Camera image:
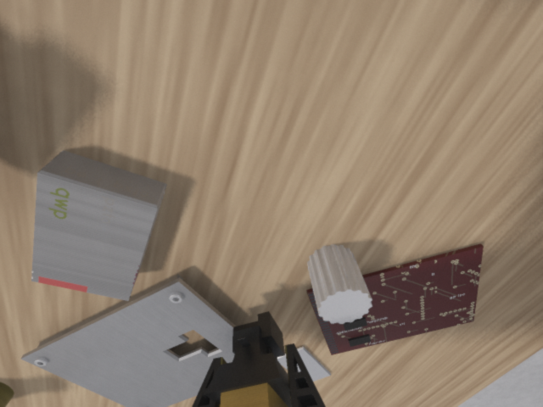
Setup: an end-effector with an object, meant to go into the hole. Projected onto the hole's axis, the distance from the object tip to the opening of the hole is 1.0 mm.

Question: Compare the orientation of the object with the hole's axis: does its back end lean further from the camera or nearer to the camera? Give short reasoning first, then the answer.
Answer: If it were straight, the object would be seen about 57° from end-on
It's seen about 61° from end-on
Its back end leans 61 - 57 = 4° further from the camera, so its tip points nearer to the camera
=> Further
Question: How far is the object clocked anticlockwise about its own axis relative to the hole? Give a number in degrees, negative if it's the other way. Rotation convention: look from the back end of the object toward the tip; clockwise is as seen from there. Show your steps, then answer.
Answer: Across its tip, its midline runs from (237, 330) to (275, 321)
Matched to the hole, that would run from (239, 332) to (273, 319)
So it's rolled about 12° clockwise
=> -12
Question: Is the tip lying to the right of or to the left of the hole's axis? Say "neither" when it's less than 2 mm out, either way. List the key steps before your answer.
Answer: Tip at (256, 326), hole at (189, 348)
Gap along the axis ≈ 1.0 mm
Pushed straight in, it lands at (256, 324)
Its miss has a component of 65.1 px to the right
Scale that way ≈ 2.47 px/mm
Offset = 65.1 / 2.47 = 26.4 mm
=> Right
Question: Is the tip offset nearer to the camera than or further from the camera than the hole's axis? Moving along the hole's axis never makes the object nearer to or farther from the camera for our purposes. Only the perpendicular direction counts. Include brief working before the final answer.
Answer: Tip at (256, 326), hole at (189, 348)
Gap along the axis ≈ 1.0 mm
Pushed straight in, it lands at (256, 324)
Its miss has a component of 25.3 px nearer to the camera
Scale that way ≈ 1.41 px/mm
Offset = 25.3 / 1.41 = 17.9 mm
=> Nearer
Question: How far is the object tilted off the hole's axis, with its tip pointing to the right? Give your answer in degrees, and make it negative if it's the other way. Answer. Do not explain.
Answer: -1
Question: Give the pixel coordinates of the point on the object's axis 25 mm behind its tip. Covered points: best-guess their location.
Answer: (258, 396)
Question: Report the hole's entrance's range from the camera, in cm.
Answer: 14.6 cm
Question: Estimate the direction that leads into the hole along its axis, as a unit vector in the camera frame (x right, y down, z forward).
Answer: [-0.07, -0.57, 0.82]
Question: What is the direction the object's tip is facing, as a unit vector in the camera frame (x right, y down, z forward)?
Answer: [-0.08, -0.63, 0.78]
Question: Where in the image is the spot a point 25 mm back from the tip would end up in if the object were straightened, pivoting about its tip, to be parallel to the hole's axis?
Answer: (258, 394)
